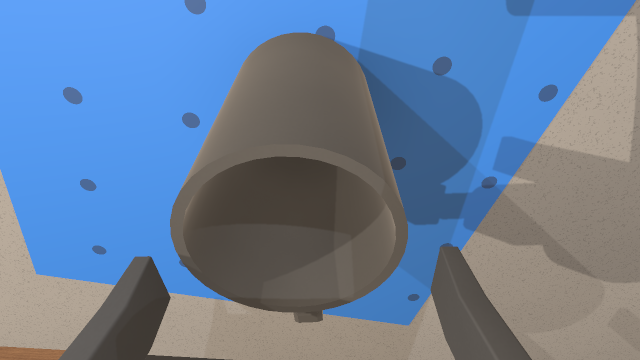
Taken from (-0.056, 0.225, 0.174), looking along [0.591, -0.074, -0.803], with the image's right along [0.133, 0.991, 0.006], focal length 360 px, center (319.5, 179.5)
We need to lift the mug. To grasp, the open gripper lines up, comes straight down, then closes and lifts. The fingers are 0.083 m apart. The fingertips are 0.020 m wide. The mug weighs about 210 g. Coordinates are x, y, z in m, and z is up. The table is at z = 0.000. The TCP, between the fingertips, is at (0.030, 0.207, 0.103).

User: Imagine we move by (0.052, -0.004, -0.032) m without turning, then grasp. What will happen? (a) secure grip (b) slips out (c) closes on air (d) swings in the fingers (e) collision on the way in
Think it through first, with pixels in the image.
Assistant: Open fingertips: (222, 295) and (402, 289)
Their height above the table: 0.071 m
Way in: clear.
The fingers overlap it by 0.016 m from their tips.
Width at the pads: 0.011 m
Once gripped, the pads press on it head-on.
Weight: about 210 g
Center of mass: (299, 159), 0.050 m horizontally from the middle of where it's gripped
The pads can hold that.
Answer: a

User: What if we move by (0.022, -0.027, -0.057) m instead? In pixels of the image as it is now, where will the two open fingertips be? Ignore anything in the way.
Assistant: (166, 215) and (341, 209)

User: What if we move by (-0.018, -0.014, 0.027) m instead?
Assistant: (23, 332) and (405, 321)

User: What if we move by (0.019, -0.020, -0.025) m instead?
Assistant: (152, 262) and (362, 255)
